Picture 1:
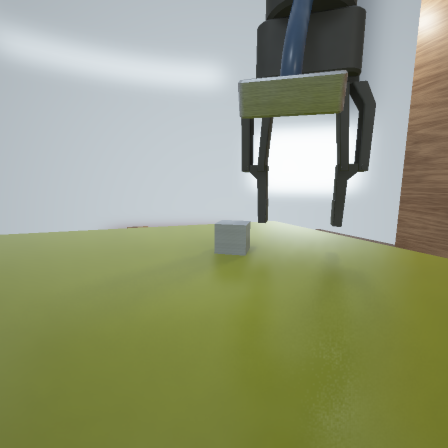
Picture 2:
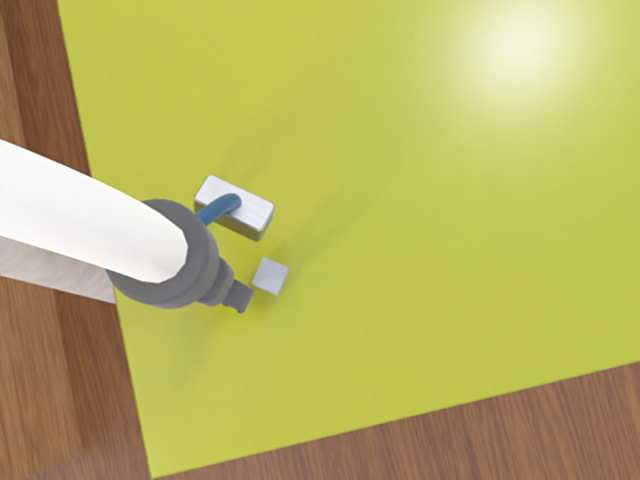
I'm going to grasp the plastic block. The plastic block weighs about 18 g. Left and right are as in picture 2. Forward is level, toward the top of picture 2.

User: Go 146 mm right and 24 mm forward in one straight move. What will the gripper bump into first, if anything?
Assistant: The plastic block
